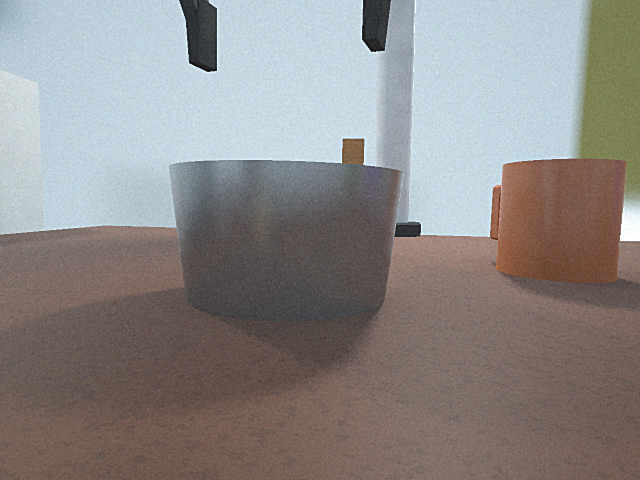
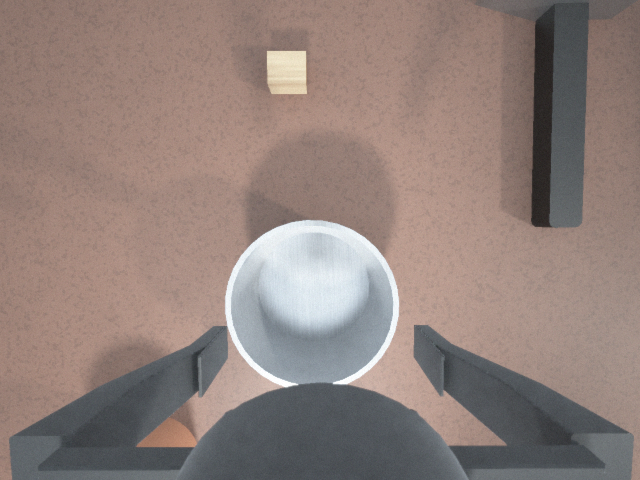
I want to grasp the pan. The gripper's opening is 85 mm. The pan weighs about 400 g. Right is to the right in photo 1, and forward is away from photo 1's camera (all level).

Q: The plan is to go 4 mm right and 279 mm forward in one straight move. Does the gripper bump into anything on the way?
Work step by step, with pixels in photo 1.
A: Path of the gripper's tip: [281, 57] to [307, 142]
Height above the table: 115 mm to 115 mm
Nothing is in the way.
Answer: No
